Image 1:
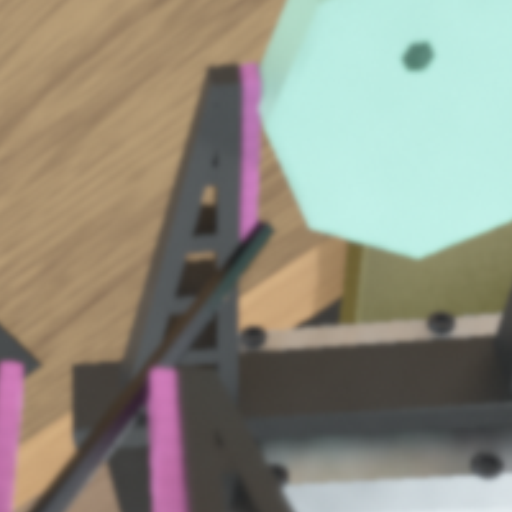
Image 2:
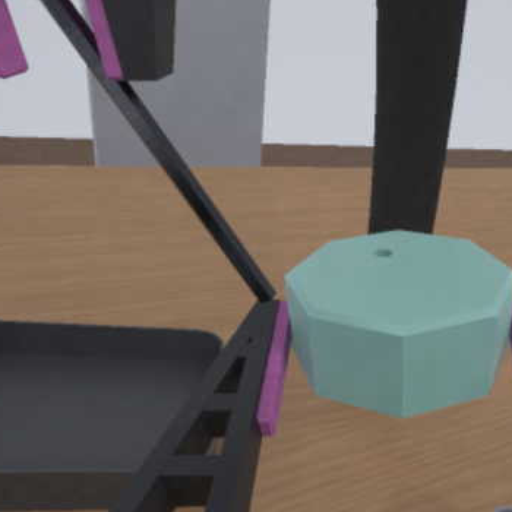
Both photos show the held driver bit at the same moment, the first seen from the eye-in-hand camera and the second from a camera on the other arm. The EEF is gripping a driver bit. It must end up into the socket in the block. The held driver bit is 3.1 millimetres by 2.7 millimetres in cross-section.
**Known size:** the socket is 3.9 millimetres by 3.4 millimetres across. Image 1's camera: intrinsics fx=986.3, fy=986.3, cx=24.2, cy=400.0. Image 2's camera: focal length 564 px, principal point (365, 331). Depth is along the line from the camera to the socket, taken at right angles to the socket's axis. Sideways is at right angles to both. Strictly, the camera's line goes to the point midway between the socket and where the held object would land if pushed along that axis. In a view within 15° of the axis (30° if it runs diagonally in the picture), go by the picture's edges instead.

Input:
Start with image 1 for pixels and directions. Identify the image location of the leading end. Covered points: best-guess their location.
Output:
(264, 229)
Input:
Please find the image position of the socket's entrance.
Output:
(418, 56)
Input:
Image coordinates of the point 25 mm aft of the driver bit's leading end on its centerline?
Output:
(184, 333)
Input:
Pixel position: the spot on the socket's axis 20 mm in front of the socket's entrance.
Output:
(467, 124)
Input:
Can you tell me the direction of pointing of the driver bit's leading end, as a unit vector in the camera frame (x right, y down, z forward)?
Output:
[0.52, -0.58, 0.63]
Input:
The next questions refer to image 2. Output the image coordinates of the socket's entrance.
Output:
(383, 253)
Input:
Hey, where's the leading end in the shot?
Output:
(268, 298)
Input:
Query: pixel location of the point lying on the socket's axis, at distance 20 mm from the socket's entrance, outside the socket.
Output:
(382, 140)
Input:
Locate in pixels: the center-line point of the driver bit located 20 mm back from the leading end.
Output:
(186, 184)
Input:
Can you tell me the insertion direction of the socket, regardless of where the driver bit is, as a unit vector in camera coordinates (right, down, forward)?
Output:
[0.02, 0.86, 0.51]
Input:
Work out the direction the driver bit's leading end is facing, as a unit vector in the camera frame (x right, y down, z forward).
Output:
[0.48, 0.75, 0.45]
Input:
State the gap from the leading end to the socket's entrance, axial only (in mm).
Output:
1.3
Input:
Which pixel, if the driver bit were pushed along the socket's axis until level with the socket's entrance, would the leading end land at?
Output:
(269, 305)
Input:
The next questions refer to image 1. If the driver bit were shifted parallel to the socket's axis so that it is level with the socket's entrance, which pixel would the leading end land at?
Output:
(263, 225)
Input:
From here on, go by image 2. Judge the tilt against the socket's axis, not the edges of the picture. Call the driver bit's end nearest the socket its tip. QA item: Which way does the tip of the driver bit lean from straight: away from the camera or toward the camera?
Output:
The tip leans 2° toward the camera.
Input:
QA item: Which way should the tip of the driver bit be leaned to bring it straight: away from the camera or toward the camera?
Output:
The tip should be leaned 2° away from the camera.
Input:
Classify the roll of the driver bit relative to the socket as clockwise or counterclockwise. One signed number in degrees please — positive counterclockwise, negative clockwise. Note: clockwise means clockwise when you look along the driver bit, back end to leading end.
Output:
6
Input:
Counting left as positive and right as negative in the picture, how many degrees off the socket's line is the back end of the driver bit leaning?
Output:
27°
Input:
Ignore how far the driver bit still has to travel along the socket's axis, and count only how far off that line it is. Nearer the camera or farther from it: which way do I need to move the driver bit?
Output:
Farther from it.
